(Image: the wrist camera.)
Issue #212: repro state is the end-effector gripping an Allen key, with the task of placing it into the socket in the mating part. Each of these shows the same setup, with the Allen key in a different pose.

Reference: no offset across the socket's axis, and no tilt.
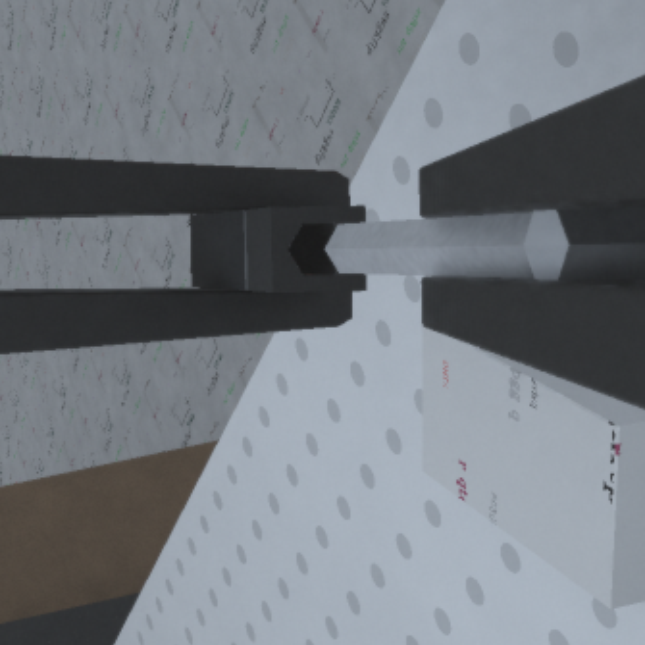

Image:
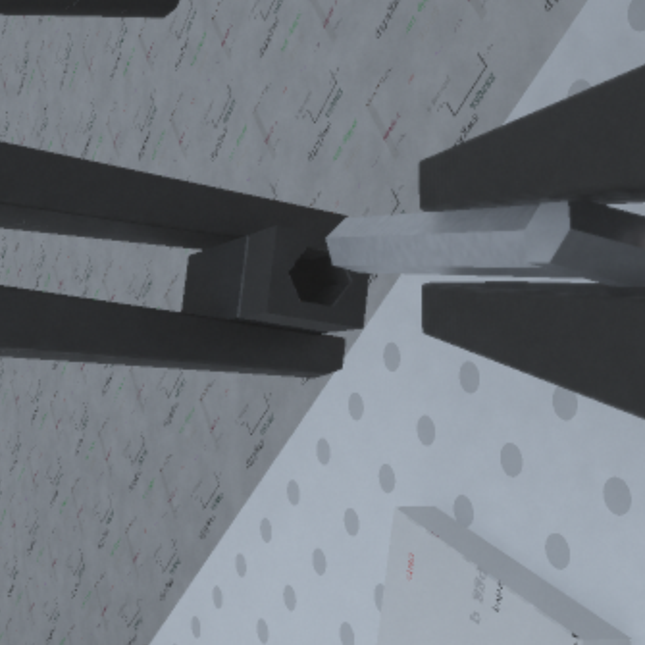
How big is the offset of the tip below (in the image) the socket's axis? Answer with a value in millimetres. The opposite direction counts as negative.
-2

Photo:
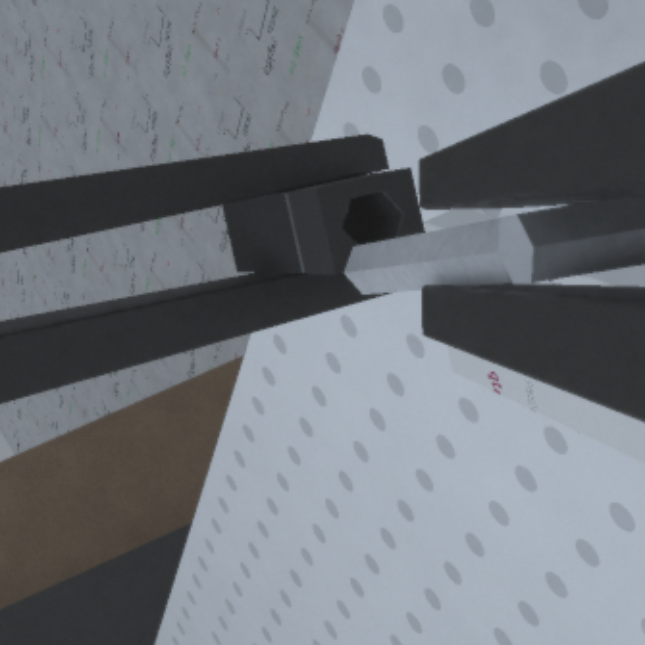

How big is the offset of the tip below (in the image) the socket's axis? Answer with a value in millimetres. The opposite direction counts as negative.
+5

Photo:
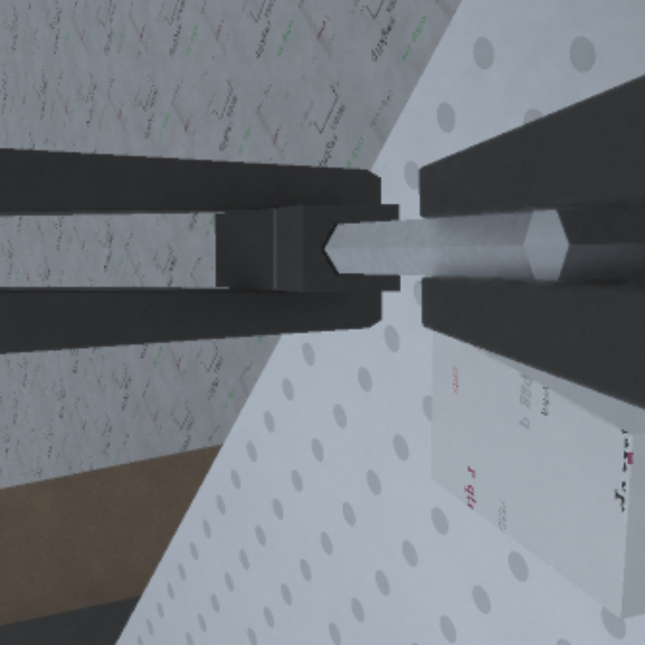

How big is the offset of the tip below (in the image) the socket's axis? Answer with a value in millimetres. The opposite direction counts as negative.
0
